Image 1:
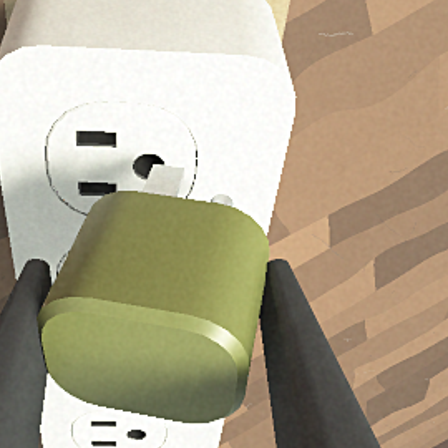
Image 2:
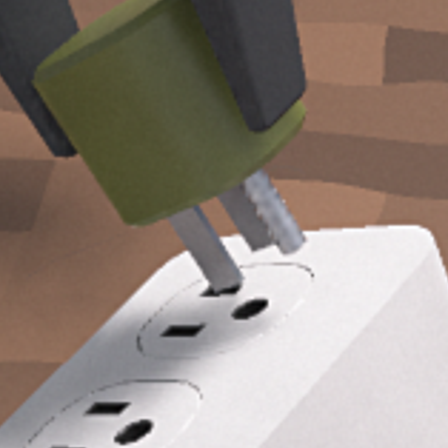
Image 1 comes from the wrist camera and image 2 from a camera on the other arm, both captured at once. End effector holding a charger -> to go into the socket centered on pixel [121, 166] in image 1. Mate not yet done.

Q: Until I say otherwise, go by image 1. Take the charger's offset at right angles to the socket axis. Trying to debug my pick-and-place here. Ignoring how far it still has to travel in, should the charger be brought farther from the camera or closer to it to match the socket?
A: Closer
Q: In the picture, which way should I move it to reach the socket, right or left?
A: left
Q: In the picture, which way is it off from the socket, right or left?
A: right
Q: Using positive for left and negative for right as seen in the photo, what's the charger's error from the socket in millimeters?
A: -15.0 mm
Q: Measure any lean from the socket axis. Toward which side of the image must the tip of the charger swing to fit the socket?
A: Left
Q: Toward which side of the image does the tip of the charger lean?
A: Right
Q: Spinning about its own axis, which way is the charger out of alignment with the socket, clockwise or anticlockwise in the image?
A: It's out anticlockwise.
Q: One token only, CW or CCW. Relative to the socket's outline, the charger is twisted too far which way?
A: CCW
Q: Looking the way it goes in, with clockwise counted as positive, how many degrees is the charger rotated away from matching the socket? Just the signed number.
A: -3
